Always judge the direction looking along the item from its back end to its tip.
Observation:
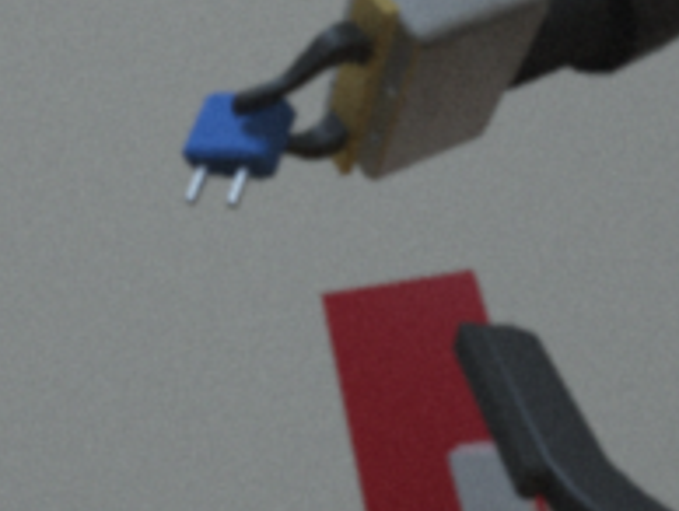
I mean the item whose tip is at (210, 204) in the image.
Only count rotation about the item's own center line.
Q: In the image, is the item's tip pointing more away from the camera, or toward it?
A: toward
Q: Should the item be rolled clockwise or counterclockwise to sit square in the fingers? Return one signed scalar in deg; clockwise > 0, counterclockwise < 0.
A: -31.6
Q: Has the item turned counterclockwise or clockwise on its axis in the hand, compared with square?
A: clockwise
